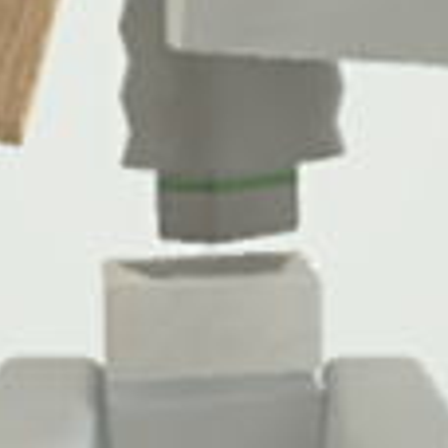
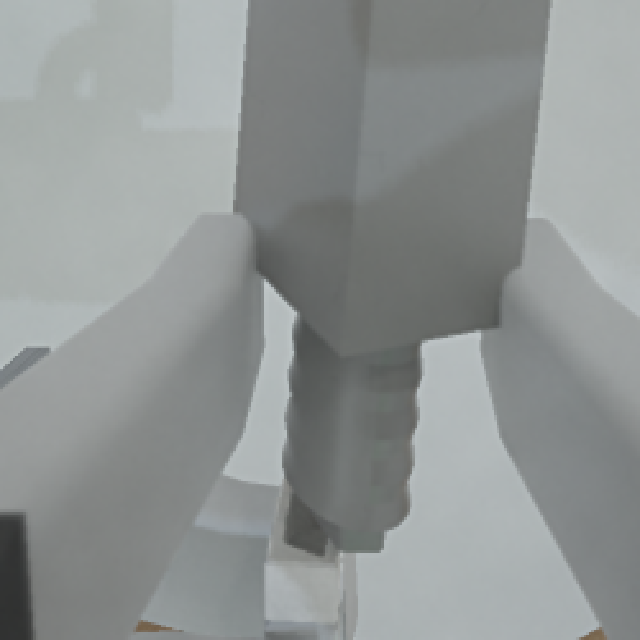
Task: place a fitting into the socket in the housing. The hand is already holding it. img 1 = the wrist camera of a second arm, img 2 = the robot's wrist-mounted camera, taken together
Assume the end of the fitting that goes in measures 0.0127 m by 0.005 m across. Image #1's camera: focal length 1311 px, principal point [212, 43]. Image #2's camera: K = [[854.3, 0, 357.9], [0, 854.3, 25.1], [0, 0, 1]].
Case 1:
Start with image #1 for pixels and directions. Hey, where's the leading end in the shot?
[238, 234]

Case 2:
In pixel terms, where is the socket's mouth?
[208, 266]

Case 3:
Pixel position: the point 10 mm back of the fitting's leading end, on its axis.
[235, 107]

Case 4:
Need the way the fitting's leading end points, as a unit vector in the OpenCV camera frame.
[0.02, 1.00, 0.03]

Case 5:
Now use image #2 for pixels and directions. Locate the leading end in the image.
[339, 522]

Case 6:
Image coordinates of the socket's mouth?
[308, 515]

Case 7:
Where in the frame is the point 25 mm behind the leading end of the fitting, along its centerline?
[358, 320]

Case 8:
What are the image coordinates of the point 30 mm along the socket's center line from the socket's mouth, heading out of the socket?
[314, 278]

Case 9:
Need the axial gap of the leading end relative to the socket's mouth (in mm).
1.4

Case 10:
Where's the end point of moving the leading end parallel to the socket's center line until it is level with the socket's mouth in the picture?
[339, 533]

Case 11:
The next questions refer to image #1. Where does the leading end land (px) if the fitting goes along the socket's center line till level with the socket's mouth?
[238, 252]

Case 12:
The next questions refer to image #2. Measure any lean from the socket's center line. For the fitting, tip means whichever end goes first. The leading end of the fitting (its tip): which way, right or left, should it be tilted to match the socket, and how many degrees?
Right, 3.3°

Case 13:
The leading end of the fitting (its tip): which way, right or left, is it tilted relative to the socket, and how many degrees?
Left, 3.3°

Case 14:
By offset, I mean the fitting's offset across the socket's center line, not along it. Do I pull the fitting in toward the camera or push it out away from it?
Push it out away from the camera, 3.1 mm.

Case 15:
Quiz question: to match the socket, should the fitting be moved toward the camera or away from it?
Away from it

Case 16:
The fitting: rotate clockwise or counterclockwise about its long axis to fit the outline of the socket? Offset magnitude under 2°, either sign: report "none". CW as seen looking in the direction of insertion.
Clockwise
